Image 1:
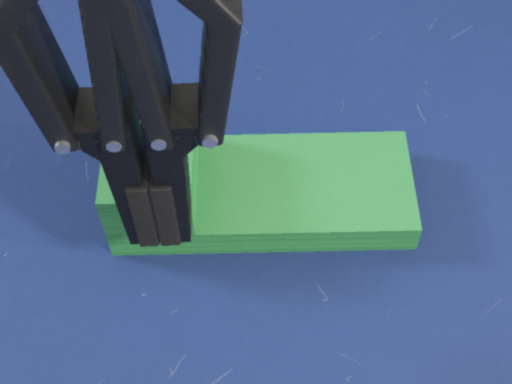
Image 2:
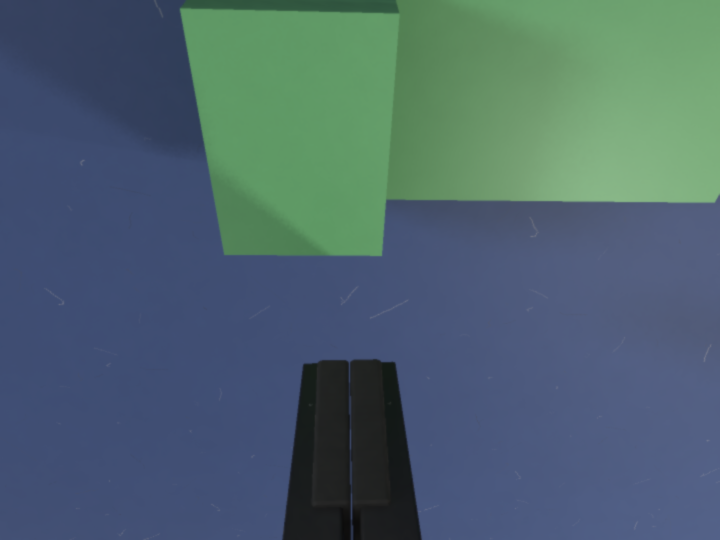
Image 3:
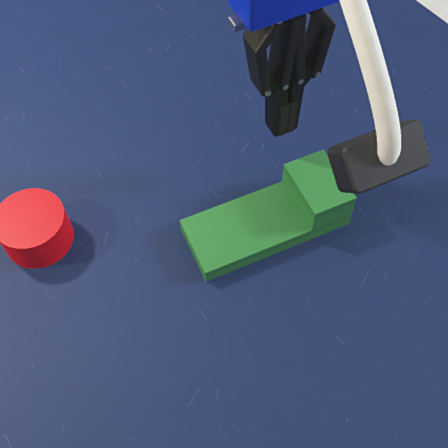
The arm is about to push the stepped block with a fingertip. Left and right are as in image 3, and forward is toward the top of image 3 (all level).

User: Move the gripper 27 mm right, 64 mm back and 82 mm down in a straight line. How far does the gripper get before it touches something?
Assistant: About 30 mm
